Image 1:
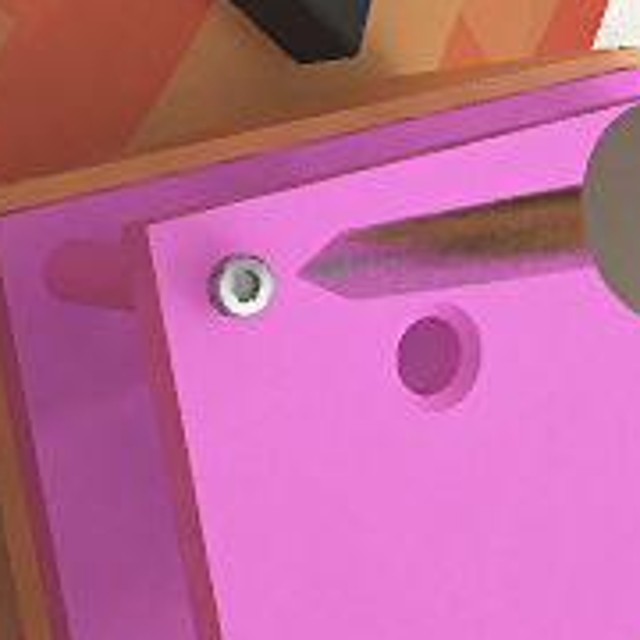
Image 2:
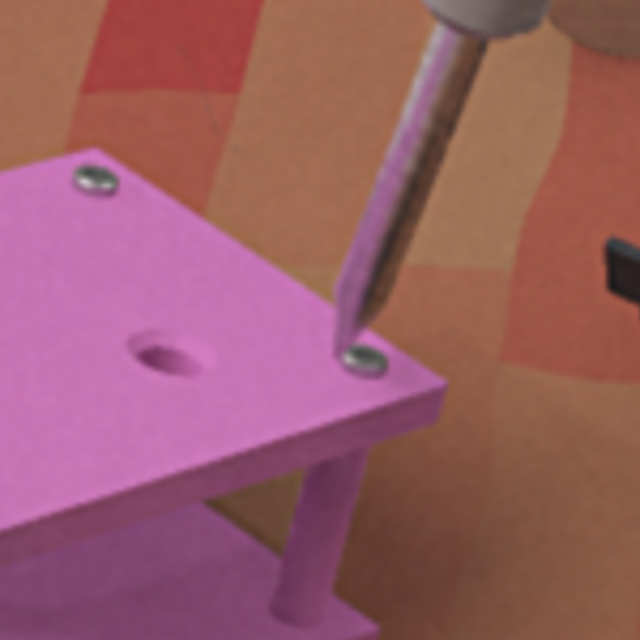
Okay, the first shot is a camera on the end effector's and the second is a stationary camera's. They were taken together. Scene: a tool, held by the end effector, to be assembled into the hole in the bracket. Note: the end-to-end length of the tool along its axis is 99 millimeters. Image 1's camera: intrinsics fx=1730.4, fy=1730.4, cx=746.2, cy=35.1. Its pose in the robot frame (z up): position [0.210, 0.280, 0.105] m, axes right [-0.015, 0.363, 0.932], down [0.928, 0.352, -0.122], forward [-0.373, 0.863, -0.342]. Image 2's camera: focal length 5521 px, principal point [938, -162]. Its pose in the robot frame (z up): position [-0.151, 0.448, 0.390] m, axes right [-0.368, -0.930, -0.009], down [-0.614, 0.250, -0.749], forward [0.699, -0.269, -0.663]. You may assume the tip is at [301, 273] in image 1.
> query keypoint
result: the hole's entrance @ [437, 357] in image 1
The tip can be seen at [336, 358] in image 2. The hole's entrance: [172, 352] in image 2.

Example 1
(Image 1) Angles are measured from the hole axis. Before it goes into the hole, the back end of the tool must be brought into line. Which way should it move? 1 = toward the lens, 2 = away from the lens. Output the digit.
2
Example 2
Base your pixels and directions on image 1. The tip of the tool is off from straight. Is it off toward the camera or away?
away
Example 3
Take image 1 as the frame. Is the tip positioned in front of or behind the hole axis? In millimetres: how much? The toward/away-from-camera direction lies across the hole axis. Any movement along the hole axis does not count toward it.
in front, 13.5 mm
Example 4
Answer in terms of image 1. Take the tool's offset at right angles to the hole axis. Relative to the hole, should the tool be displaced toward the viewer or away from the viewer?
Away from the viewer
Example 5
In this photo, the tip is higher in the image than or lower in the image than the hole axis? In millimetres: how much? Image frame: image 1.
higher, 4.9 mm
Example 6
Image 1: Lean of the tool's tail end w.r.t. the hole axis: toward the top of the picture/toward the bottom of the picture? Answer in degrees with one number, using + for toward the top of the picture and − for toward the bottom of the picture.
6.7
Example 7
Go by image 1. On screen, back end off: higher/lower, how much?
Higher, 6.7°
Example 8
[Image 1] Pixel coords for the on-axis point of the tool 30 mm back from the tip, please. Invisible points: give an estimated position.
[567, 229]
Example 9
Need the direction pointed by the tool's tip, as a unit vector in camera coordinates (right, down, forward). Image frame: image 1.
[-0.68, 0.18, 0.71]
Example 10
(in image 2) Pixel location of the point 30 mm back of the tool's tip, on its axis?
[444, 81]
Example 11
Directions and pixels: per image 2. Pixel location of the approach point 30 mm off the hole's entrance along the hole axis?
[249, 51]
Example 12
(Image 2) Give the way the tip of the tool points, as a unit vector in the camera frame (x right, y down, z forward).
[-0.35, 0.83, 0.42]
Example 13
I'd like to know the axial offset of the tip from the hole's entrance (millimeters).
1.9 mm
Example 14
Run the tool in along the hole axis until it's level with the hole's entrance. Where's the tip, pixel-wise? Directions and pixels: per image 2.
[331, 376]
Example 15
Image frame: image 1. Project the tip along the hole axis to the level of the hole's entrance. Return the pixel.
[287, 272]
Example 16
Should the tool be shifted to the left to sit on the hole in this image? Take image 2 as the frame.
Yes
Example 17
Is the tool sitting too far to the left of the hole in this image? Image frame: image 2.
No
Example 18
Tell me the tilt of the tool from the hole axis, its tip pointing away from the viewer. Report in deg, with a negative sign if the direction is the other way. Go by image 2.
4.7
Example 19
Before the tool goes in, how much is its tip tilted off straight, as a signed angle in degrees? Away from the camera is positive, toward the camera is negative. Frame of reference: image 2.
+4.7°
